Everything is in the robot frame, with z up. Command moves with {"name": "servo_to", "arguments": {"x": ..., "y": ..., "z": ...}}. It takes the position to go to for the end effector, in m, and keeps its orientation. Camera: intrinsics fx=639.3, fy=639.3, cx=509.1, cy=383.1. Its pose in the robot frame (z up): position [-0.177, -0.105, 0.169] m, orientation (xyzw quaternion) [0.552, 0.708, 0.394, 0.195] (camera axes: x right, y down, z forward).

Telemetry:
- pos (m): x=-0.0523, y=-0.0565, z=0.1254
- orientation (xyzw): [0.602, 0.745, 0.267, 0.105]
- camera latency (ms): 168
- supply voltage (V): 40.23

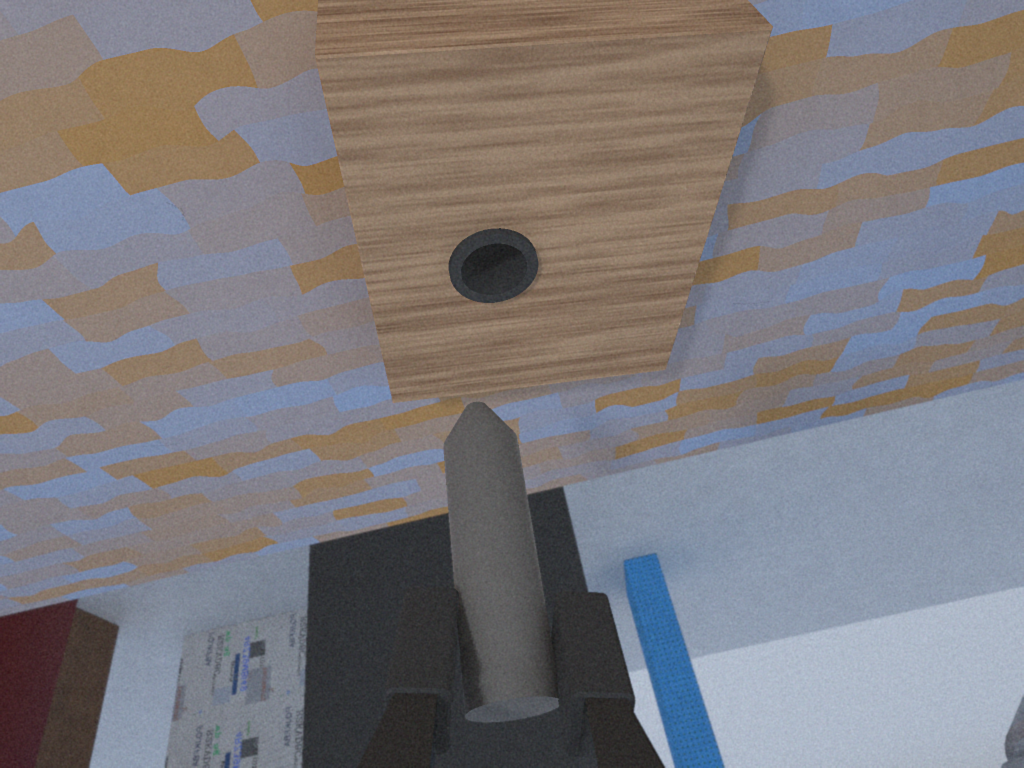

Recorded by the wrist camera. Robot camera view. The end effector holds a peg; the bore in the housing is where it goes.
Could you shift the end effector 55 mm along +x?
{"name": "servo_to", "arguments": {"x": 0.0027, "y": -0.0565, "z": 0.1254}}
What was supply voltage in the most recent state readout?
40.23 V
